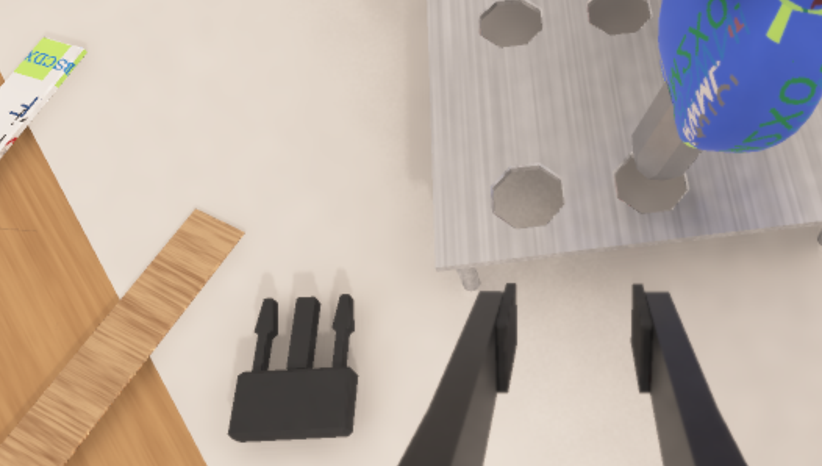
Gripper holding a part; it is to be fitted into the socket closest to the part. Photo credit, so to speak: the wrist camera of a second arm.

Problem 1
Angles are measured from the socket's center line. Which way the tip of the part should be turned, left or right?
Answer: It should be turned to the right.

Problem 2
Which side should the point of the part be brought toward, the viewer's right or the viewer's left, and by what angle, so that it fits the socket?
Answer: The viewer's right, 20.1°

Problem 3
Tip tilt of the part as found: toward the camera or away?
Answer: As found, the tip is tilted 7.8° toward the camera.
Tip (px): (652, 164)
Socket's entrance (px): (650, 180)
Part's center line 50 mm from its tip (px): (750, 23)
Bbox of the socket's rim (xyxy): [615, 150, 686, 211]
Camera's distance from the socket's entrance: 20.2 cm
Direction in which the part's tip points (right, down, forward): [-0.34, 0.51, 0.79]
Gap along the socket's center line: 8.2 mm
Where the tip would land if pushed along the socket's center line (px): (650, 180)
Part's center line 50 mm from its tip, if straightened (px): (664, 29)
